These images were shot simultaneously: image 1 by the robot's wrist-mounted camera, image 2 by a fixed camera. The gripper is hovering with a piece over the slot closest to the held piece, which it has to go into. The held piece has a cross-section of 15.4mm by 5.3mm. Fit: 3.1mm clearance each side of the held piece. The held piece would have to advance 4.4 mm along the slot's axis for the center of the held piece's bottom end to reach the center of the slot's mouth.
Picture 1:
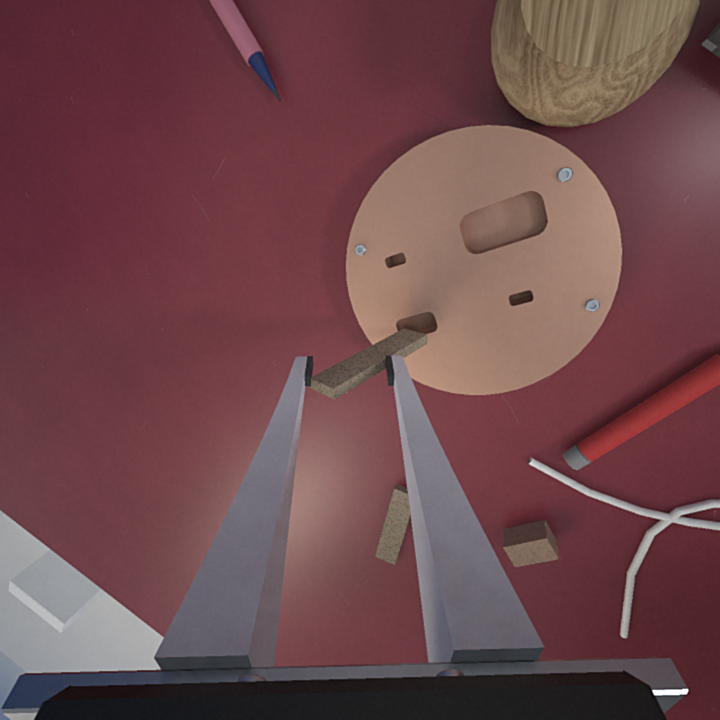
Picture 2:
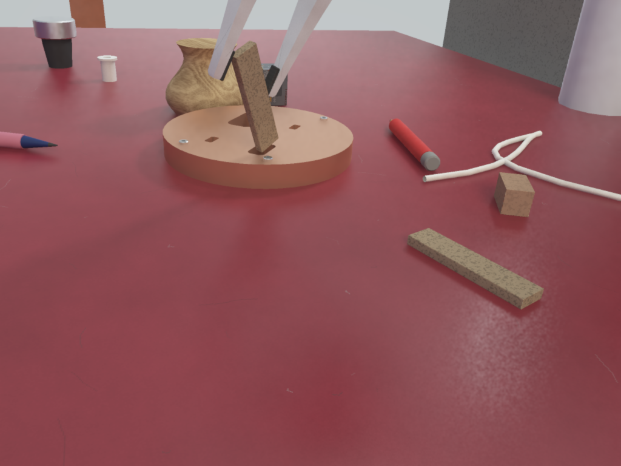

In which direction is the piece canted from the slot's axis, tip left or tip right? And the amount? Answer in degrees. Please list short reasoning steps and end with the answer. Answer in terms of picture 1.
Tip at (415, 336)
50 mm back along its center line: (347, 373)
If it were straight, that would be at (389, 372)
The difference has a component of 45.5 px left
At about 2.23 px/mm, that's 45.5 / 2.23 = 20.4 mm
Its rear end leans asin(20.4 / 50) = 24° that way, so its tip points right
So: 24 degrees right
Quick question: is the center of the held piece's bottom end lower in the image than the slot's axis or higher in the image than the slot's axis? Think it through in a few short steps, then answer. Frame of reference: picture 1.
Tip at (415, 336), slot at (416, 325)
Gap along the axis ≈ 4.4 mm
Pushed straight in, it lands at (416, 333)
Its miss has a component of 7.8 px toward the bottom of the picture
Scale that way ≈ 1.81 px/mm
Offset = 7.8 / 1.81 = 4.3 mm
So: lower
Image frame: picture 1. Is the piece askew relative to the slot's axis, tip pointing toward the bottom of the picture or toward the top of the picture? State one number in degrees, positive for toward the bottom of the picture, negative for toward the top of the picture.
-7
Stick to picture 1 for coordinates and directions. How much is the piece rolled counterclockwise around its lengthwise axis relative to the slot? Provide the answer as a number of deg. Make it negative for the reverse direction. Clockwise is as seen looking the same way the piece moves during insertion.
-20
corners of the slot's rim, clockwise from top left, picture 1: (394, 320), (432, 310), (439, 330), (400, 340)
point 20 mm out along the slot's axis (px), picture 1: (407, 337)
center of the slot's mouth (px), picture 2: (262, 148)
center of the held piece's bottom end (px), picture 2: (267, 143)
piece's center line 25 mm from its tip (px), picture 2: (259, 111)
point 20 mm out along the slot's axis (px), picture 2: (262, 117)
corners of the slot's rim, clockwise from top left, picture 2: (245, 152), (261, 142), (277, 145), (262, 155)
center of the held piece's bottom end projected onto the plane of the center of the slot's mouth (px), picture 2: (267, 150)
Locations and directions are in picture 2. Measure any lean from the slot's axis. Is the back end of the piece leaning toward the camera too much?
Yes
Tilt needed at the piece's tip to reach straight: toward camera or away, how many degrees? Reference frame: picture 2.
Toward, 22°
